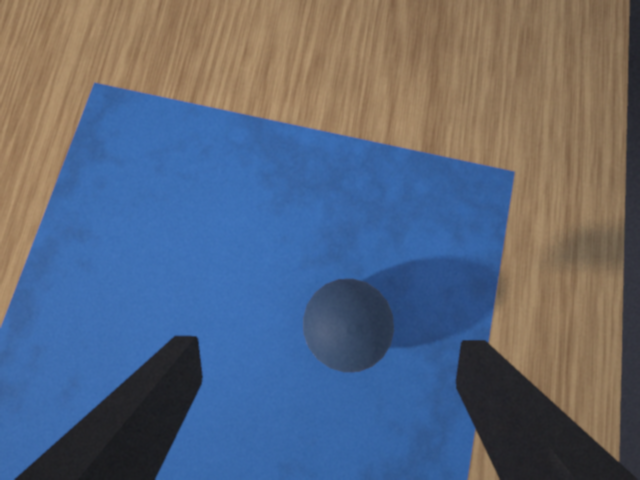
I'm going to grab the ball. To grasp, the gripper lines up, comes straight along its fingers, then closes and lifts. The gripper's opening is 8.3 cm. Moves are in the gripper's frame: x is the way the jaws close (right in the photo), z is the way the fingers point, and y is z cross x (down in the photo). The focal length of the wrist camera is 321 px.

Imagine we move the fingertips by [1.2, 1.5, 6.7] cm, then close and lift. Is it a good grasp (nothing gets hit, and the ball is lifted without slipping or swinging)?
Yes.

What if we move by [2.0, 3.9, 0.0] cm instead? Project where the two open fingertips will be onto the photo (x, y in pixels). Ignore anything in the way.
[268, 453] and [504, 459]

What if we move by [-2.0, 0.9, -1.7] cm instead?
[112, 422] and [405, 429]

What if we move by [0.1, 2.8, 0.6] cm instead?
[218, 413] and [445, 418]

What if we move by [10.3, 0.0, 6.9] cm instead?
[446, 278] and [608, 280]

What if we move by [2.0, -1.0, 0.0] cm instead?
[259, 333] and [526, 337]

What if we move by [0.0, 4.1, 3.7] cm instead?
[239, 384] and [417, 387]

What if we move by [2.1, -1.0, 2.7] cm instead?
[275, 295] and [487, 297]

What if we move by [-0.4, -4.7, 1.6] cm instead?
[191, 205] and [442, 206]
